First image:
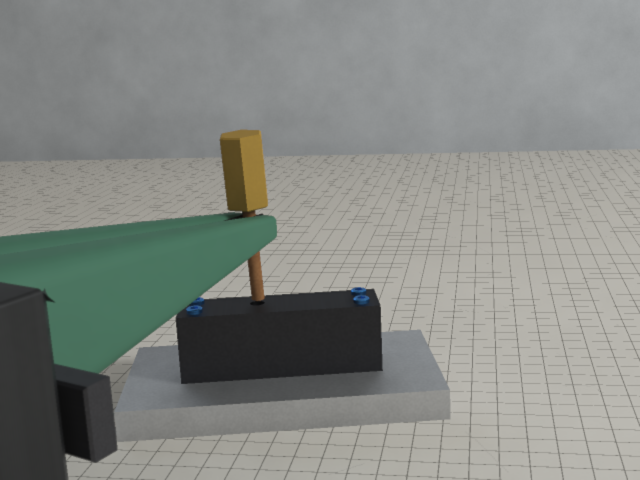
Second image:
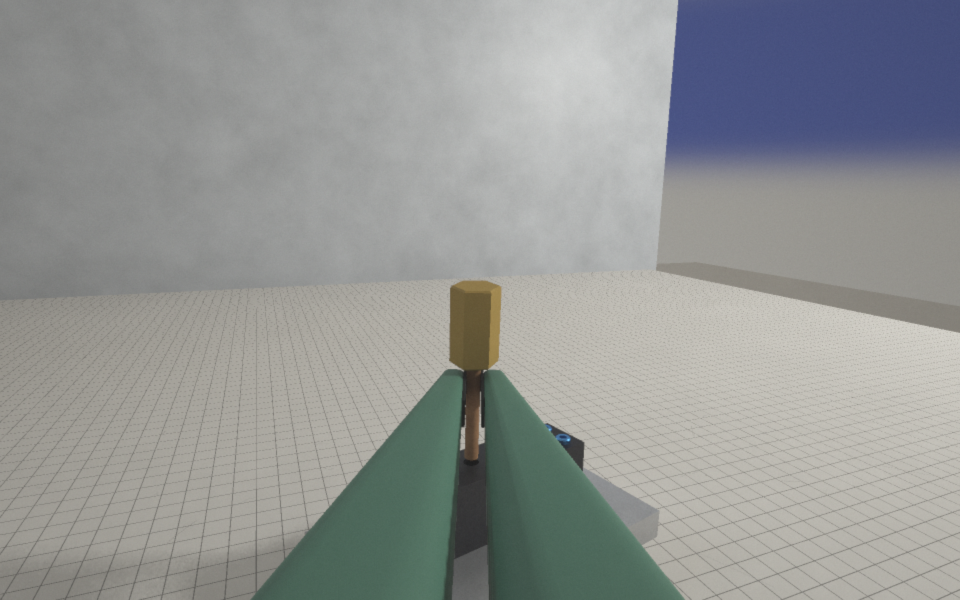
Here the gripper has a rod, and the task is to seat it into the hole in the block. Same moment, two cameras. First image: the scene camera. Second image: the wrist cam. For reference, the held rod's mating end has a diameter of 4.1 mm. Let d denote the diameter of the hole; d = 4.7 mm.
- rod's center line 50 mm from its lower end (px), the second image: (475, 296)
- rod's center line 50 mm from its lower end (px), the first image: (241, 144)
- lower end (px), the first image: (258, 298)
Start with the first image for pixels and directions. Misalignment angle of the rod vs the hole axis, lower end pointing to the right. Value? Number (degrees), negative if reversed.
2
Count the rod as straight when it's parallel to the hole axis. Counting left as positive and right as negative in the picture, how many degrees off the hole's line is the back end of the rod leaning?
2°
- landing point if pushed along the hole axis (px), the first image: (258, 302)
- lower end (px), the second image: (471, 456)
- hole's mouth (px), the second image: (471, 461)
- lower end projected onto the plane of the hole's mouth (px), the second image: (471, 460)
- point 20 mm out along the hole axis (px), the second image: (472, 399)
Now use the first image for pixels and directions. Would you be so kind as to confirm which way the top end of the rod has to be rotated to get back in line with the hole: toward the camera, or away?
Away
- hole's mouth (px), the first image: (257, 303)
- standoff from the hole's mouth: 1 mm
